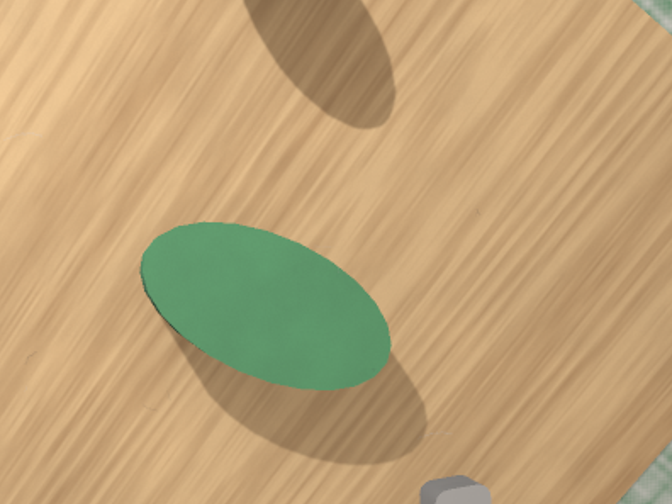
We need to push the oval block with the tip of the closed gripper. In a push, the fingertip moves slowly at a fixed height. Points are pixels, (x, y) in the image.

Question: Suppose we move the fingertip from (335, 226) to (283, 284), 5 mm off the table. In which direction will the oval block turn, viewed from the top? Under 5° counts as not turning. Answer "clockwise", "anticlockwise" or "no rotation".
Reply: no rotation
